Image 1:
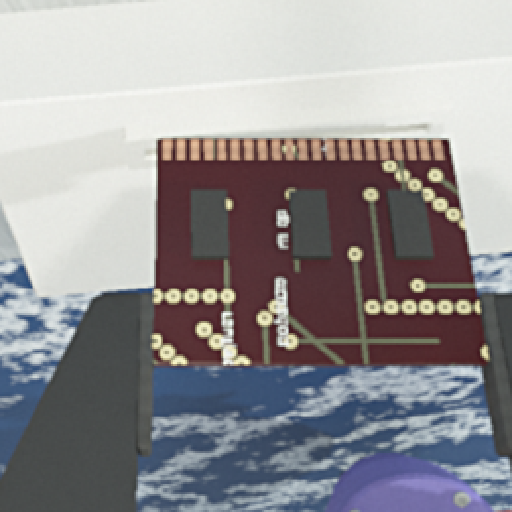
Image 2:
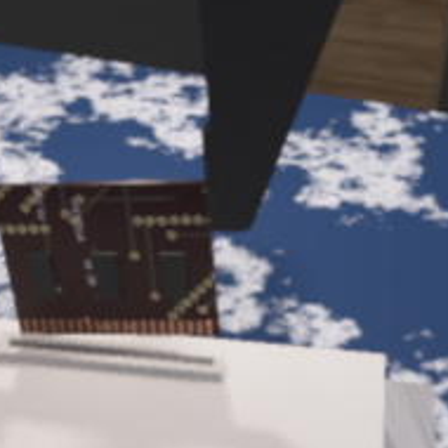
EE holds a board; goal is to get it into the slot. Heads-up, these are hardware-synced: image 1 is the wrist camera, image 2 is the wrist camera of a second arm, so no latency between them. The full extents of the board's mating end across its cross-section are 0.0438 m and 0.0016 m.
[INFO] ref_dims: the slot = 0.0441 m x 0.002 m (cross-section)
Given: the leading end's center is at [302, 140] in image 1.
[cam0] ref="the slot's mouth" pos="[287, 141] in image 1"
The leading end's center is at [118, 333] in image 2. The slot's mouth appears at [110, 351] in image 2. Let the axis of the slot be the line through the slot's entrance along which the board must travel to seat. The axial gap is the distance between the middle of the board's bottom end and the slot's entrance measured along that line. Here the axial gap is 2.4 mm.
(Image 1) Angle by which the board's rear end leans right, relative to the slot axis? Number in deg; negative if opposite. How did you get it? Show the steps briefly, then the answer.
Leading end at [302, 140]
30 mm back along its center line: [316, 323]
If it were straight, that would be at [339, 323]
The difference has a component of 22.8 px left
At about 7.58 px/mm, that's 22.8 / 7.58 = 3.0 mm
Its rear end leans asin(3.0 / 30) = 6° that way, so its leading end points right
Final answer: -6

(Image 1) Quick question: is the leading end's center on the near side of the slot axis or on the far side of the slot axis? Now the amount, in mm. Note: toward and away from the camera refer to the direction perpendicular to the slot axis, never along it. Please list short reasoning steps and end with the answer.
Image 1: leading end at [302, 140], slot at [287, 141]
Image 2: leading end at [118, 333], slot at [110, 351]
Let g be the gap along the axis, d the offset away from image 1's camera, and s the offset to the right in image 1
s ≈ 2.1 mm
In image 1 it looks 0.3 mm out along the axis: 0.82 g + 0.57 d - 0.01 s = 0.3
In image 2 it looks 3.7 mm out along the axis: 0.8 g - 0.6 d + 0.01 s = 3.7
Solving: g = 2.4 mm, d = -2.9 mm
Final answer: 2.9 mm to the near side

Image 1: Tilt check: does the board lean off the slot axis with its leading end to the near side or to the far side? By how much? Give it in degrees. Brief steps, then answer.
If it were straight, the board would be seen about 56° from end-on
It's seen about 54° from end-on
Its rear end leans 56 - 54 = 2° to the near side, so its leading end points to the far side
Final answer: 2° to the far side

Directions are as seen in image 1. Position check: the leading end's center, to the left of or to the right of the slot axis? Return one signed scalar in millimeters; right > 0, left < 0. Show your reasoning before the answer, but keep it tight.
Leading end at [302, 140], slot at [287, 141]
Gap along the axis ≈ 2.4 mm
Pushed straight in, it lands at [299, 127]
Its miss has a component of 14.0 px right
Scale that way ≈ 6.63 px/mm
Offset = 14.0 / 6.63 = 2.1 mm
Final answer: 2.1

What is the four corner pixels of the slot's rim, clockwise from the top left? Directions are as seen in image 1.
[145, 150], [429, 124], [426, 132], [146, 158]

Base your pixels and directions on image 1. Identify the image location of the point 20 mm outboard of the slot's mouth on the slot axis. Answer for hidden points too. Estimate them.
[310, 254]

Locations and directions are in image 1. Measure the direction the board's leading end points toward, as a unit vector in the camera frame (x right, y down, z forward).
[0.00, -0.89, 0.45]

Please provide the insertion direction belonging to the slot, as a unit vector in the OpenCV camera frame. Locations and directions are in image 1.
[-0.10, -0.89, 0.44]

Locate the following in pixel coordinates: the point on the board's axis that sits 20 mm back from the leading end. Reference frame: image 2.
[106, 253]

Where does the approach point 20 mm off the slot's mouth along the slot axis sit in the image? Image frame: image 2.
[107, 272]

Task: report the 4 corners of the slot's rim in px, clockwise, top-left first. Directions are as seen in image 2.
[11, 339], [213, 358], [211, 363], [9, 344]

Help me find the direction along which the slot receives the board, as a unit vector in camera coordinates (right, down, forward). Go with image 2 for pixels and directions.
[0.02, 0.75, 0.67]

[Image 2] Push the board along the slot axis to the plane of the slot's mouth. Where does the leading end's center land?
[119, 342]
